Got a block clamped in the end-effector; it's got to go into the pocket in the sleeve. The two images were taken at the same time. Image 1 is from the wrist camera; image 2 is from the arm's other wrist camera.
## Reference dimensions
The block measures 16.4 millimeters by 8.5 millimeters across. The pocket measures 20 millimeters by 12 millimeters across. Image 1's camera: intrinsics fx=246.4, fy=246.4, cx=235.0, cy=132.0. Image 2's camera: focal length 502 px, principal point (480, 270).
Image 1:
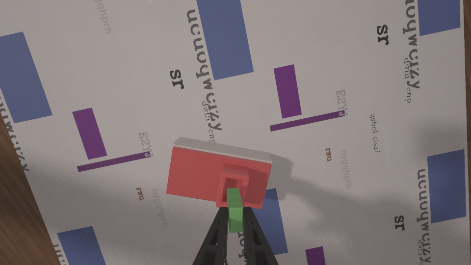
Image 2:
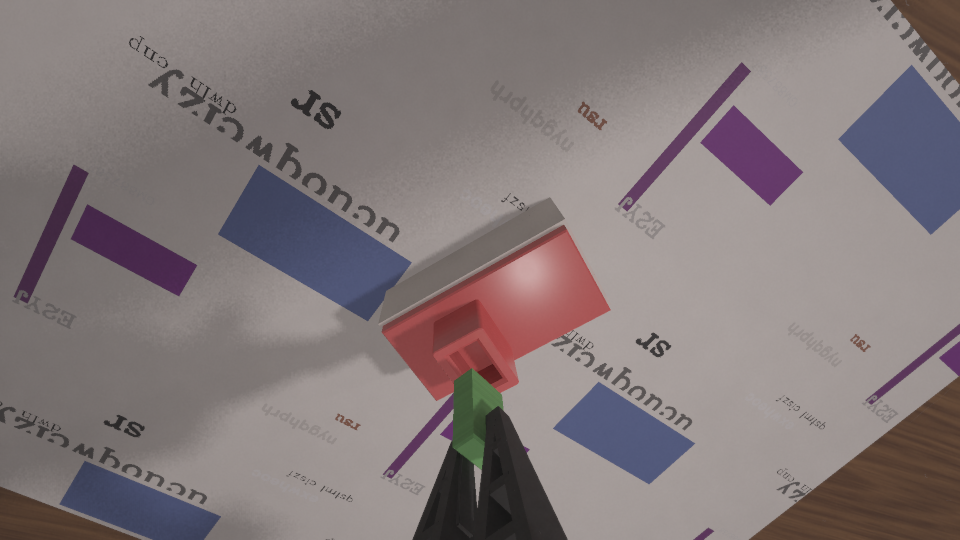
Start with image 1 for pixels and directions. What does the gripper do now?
Swing the block's rear end 3 deg left, pivoting on its tip. Roll it 11 deg clockwise, as seen from its rear end. Then slide it straight in.
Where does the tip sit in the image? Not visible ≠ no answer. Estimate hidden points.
(232, 198)
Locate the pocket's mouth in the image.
(232, 192)
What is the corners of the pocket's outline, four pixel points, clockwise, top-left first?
(227, 179), (242, 181), (237, 205), (222, 202)
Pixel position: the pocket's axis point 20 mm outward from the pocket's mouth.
(232, 204)
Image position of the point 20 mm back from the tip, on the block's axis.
(234, 211)
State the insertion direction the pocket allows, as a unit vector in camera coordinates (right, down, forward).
[-0.02, -0.19, 0.98]
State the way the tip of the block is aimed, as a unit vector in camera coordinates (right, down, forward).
[-0.08, -0.17, 0.98]
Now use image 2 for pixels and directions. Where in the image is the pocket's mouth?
(476, 369)
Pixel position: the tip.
(478, 386)
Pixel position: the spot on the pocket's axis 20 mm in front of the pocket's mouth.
(479, 403)
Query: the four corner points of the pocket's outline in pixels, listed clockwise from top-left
(448, 357), (476, 342), (503, 380), (476, 394)
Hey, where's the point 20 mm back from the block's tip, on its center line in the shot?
(479, 427)
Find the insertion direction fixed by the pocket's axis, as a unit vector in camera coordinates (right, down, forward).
[-0.06, -0.41, 0.91]
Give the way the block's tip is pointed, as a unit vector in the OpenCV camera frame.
[-0.03, -0.46, 0.89]
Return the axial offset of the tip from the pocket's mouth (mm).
10
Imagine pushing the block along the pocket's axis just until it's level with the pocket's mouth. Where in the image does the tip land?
(476, 369)
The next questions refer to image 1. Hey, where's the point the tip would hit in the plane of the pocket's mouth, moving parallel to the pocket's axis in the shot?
(232, 192)
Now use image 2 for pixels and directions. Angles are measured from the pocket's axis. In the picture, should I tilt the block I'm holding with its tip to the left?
Yes
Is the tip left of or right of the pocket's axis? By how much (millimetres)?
0 mm
